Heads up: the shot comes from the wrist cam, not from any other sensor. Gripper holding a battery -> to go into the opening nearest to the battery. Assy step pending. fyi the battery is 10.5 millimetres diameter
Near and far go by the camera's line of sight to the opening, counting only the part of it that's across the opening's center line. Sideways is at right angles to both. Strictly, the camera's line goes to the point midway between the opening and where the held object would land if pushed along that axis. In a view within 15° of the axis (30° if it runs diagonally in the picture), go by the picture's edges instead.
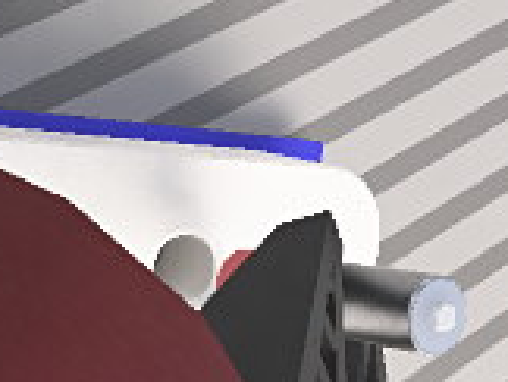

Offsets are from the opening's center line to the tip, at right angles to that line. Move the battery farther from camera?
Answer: No
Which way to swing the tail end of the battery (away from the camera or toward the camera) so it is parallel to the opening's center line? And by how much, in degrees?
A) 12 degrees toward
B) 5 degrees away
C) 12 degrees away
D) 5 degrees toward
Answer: D
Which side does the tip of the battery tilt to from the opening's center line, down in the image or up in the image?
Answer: Down
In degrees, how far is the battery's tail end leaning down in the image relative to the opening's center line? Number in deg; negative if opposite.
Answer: -6
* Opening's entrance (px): (187, 269)
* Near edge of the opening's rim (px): (158, 259)
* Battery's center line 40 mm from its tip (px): (418, 312)
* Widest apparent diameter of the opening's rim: 70 px
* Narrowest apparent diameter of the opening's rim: 61 px
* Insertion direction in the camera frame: [-0.60, -0.05, 0.80]
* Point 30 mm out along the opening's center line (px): (282, 304)
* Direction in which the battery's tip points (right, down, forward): [-0.69, 0.02, 0.72]
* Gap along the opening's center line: 11.7 mm
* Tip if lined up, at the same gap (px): (221, 282)
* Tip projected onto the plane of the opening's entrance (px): (208, 269)
